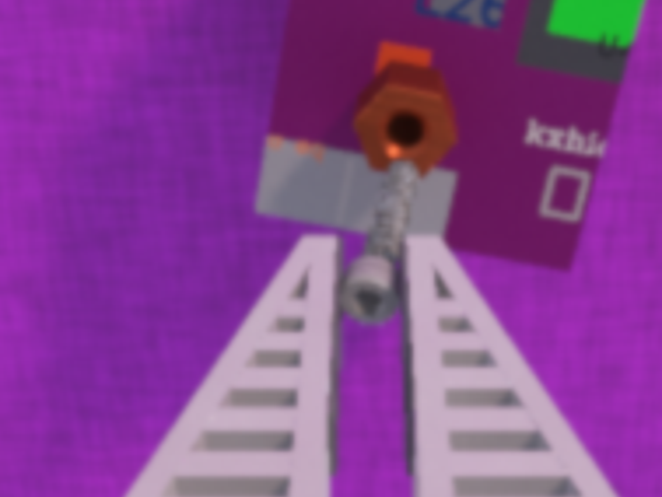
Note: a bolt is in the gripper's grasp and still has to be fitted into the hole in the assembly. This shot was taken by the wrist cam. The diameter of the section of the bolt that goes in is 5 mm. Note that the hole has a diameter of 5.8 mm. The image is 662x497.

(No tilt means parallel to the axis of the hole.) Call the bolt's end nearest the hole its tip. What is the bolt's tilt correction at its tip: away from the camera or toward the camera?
The tip needs 11° away from the camera.
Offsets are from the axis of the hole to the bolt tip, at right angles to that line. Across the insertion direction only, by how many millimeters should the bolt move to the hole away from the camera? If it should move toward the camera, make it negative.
-6.1 mm
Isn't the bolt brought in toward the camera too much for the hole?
No
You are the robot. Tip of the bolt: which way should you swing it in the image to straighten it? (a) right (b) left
b
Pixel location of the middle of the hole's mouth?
[404, 133]
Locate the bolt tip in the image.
[403, 174]
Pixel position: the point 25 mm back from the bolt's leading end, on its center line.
[374, 278]
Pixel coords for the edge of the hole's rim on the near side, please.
[406, 115]
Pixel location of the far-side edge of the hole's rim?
[403, 151]
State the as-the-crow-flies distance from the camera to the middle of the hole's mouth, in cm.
15.8 cm
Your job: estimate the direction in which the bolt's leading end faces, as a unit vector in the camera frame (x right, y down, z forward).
[0.17, -0.47, 0.86]
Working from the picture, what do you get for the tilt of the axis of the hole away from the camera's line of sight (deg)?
20°
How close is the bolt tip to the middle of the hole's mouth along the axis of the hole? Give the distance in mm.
0.9 mm
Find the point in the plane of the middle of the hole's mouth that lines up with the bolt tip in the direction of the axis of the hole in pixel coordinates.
[403, 172]
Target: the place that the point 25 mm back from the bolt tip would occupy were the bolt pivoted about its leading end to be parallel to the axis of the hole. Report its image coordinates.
[397, 249]
